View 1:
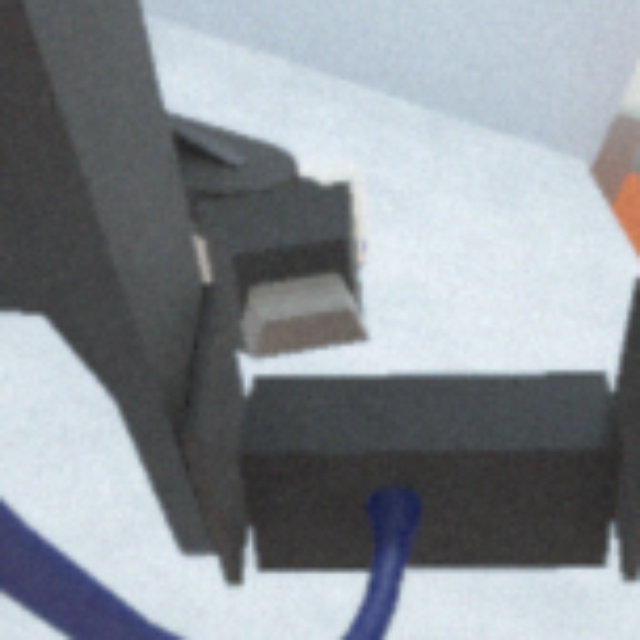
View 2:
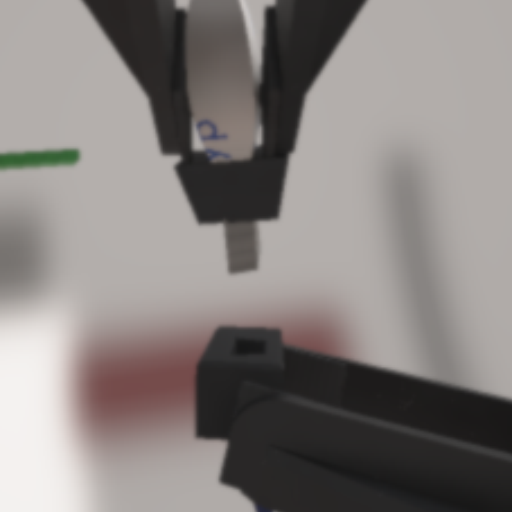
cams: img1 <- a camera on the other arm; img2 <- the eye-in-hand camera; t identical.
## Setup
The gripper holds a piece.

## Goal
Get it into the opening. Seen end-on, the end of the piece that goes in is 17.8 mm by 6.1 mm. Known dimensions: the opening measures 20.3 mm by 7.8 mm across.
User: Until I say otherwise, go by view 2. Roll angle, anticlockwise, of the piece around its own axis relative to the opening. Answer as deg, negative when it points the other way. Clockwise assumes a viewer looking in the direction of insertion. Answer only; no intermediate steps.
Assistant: -2
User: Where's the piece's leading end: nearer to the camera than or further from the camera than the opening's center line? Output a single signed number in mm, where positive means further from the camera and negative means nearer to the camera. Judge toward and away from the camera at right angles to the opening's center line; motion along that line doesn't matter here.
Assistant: -13
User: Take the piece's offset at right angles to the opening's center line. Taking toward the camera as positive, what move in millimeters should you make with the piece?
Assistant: -13 mm
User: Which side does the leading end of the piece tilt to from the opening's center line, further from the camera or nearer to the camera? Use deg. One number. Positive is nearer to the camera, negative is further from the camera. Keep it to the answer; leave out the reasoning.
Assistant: -14
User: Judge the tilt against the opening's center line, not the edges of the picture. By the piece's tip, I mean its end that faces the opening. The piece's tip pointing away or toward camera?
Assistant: away
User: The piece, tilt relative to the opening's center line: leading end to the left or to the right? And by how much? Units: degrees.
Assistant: 6° right
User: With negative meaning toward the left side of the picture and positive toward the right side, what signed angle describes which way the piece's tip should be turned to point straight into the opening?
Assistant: -6°
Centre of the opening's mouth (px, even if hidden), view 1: (396, 422)
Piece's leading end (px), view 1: (309, 332)
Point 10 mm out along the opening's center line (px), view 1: (397, 377)
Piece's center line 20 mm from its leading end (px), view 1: (288, 274)
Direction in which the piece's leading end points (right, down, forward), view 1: [0.24, 0.58, -0.78]
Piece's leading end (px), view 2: (246, 261)
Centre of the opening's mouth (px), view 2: (248, 346)
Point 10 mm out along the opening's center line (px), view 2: (248, 303)
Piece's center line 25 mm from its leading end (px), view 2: (235, 152)
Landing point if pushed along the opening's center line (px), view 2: (245, 358)
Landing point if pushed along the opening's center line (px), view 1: (297, 424)
